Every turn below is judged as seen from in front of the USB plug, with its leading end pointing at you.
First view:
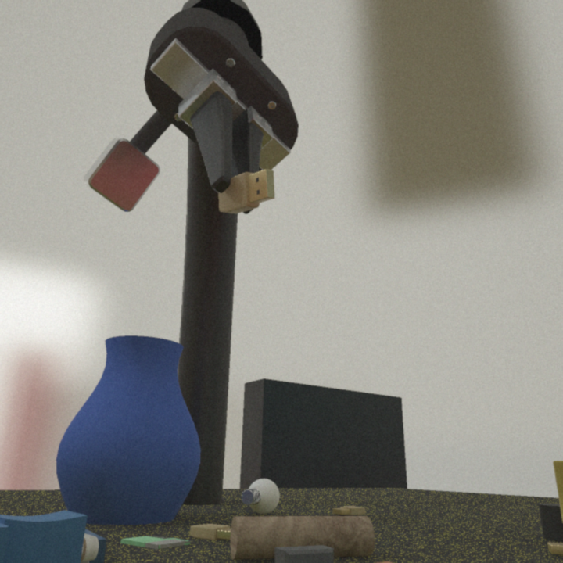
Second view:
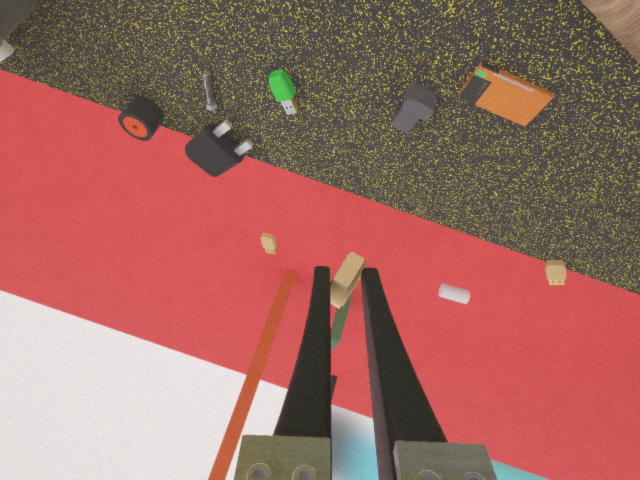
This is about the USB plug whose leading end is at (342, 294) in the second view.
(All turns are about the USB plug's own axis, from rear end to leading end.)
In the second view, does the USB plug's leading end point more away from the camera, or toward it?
Away
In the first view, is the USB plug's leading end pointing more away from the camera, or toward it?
Toward
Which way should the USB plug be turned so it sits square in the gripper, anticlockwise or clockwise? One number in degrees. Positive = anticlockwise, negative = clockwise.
-30
